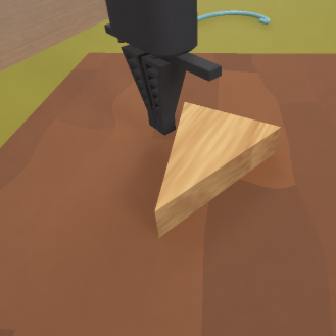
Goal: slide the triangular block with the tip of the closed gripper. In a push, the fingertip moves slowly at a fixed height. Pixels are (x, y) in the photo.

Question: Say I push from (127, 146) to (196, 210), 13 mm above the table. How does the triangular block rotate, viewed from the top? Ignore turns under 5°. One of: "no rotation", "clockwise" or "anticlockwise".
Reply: anticlockwise
